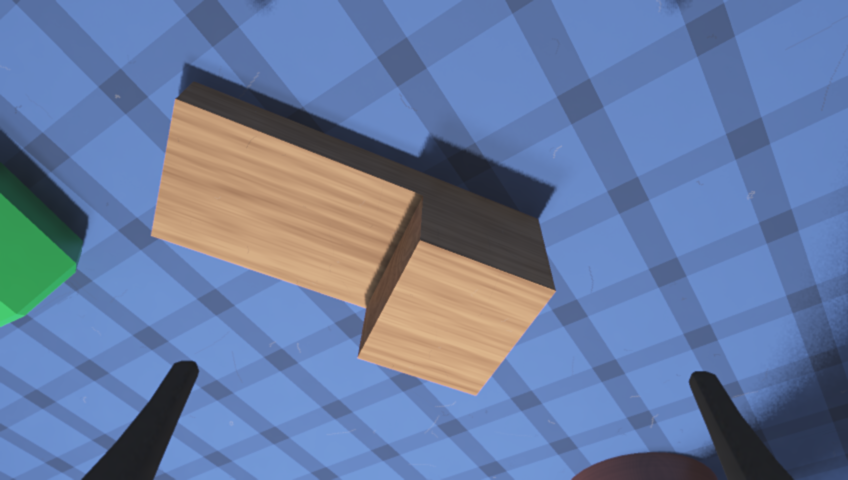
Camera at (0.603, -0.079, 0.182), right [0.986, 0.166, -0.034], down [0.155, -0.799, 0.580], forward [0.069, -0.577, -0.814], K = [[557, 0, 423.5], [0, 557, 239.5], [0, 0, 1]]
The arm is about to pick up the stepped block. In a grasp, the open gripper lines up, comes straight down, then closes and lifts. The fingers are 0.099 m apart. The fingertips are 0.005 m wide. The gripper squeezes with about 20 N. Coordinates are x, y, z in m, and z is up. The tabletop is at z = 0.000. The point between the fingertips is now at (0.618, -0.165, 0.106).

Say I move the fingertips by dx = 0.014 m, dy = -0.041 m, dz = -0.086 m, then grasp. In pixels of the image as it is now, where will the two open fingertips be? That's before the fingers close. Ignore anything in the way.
(326, 268) and (593, 272)

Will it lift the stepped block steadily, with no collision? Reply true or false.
true
